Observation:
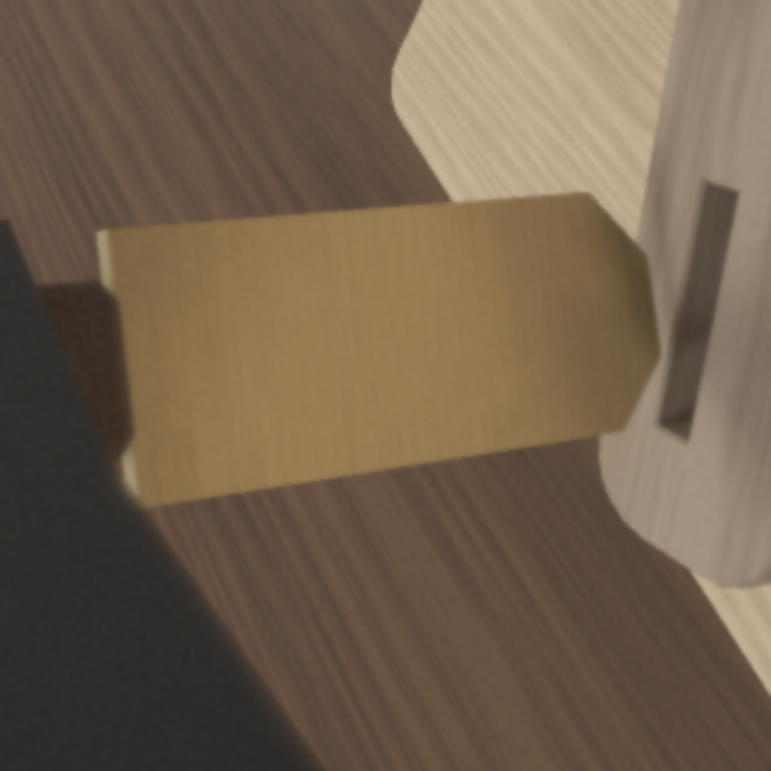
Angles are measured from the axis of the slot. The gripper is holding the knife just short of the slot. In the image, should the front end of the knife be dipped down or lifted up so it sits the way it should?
down
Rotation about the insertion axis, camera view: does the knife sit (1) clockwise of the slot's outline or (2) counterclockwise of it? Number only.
2
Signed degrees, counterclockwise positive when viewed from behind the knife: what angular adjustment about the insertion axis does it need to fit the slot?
-23
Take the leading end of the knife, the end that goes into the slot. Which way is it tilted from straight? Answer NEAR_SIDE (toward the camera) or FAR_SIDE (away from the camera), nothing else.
FAR_SIDE
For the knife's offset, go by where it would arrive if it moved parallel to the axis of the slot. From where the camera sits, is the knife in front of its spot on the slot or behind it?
behind
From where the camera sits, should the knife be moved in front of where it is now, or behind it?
in front
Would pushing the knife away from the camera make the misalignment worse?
Yes
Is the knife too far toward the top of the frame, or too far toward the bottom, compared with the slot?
Too far toward the top
